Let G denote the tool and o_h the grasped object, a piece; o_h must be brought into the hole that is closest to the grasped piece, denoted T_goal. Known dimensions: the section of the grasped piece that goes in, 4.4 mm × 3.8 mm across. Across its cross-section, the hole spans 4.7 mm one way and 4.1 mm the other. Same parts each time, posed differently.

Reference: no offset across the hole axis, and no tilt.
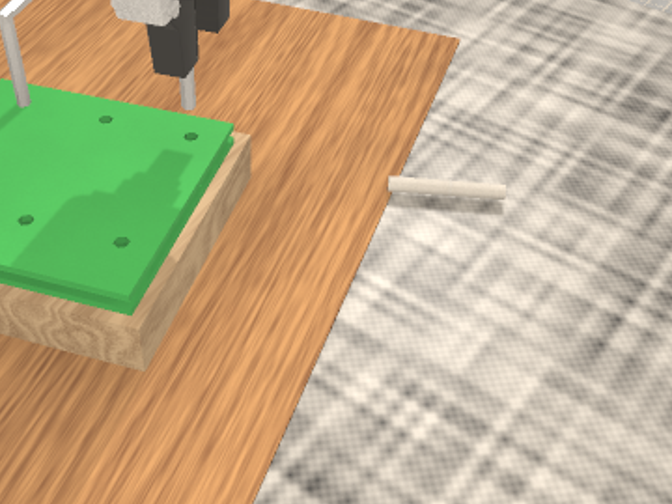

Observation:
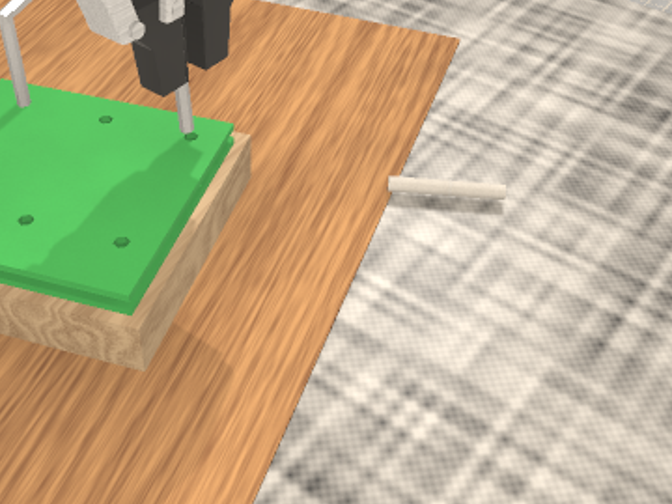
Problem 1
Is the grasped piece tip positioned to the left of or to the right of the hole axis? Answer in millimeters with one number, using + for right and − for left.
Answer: -1.0
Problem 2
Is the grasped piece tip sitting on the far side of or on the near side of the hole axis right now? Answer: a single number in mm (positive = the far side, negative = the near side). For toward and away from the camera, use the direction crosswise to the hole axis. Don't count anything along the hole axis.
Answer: -0.2

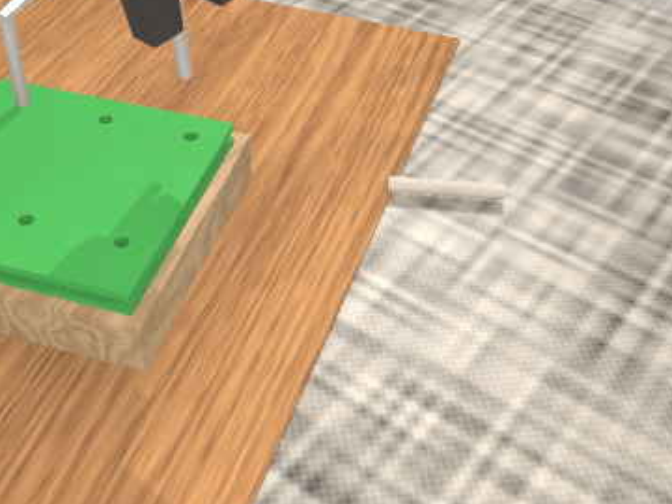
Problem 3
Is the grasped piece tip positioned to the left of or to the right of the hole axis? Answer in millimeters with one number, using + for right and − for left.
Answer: -0.3
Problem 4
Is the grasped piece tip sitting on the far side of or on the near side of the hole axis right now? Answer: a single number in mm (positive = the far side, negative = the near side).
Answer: -1.0

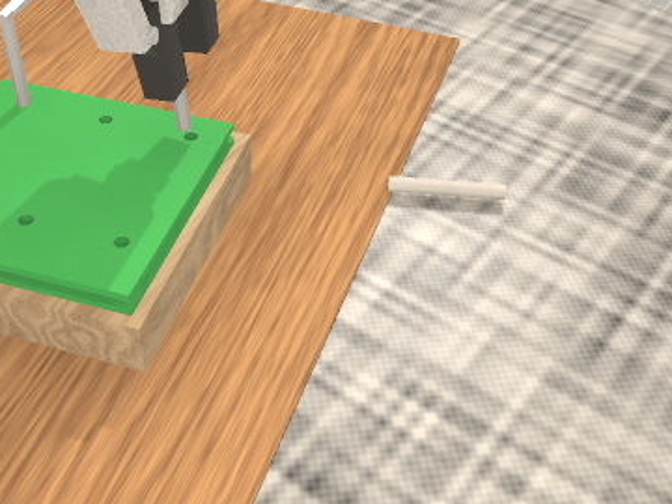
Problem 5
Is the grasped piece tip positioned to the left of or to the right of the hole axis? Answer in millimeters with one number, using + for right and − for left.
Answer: -1.7
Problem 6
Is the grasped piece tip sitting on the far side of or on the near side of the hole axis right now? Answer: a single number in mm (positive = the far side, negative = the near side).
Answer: -0.9
